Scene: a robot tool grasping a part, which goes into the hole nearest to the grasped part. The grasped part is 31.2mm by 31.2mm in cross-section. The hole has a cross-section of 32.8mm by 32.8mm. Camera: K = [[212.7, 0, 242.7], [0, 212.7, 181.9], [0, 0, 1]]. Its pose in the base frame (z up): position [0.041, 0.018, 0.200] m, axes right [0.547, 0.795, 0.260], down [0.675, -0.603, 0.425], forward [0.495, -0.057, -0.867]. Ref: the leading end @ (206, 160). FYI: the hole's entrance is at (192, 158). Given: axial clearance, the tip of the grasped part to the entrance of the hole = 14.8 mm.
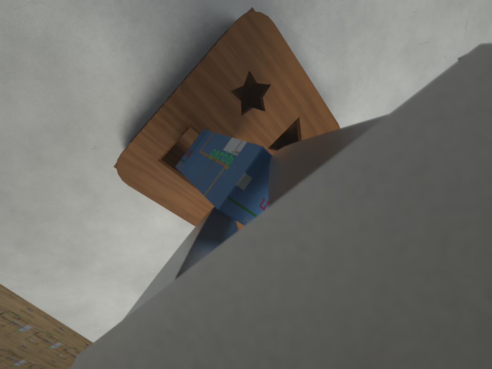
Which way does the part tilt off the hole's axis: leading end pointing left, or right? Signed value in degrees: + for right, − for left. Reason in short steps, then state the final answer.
Leading end at (206, 160)
50 mm back along its center line: (240, 181)
If it were straight, that would be at (217, 193)
The difference has a component of 26.0 px right
At about 1.94 px/mm, that's 26.0 / 1.94 = 13.4 mm
Its tail end leans asin(13.4 / 50) = 16° that way, so its leading end points left
Final answer: -16
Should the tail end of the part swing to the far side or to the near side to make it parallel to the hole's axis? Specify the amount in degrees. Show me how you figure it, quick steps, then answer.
Leading end at (206, 160)
50 mm back along its center line: (240, 181)
If it were straight, that would be at (217, 193)
The difference has a component of 4.2 px to the near side
At about 1.71 px/mm, that's 4.2 / 1.71 = 2.5 mm
Its tail end leans asin(2.5 / 50) = 3° that way, so its leading end points to the far side
Final answer: far side, 3°
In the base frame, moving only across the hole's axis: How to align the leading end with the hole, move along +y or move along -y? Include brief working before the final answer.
Move right ≈ -9.0 mm, along [0.45, 0.89, 0.00]
Move to the far side ≈ 1.2 mm, along [0.89, -0.45, 0.00]
y: -9.0 × 0.89 + 1.2 × -0.45 = -8.5 mm
Final answer: -y
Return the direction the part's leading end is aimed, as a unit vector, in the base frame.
[-0.08, -0.26, -0.96]
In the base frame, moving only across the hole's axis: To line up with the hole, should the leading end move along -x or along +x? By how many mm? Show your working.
Move right ≈ -9.0 mm, along [0.45, 0.89, 0.00]
Move to the far side ≈ 1.2 mm, along [0.89, -0.45, 0.00]
x: -9.0 × 0.45 + 1.2 × 0.89 = -3.0 mm
Final answer: -x, 3.0 mm
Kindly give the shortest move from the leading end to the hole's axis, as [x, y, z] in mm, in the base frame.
[-3.0, -8.6, 0.0]
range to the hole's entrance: 16.9 cm
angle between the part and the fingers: 30°
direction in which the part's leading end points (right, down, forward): [-0.50, -0.30, 0.81]
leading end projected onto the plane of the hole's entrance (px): (204, 154)
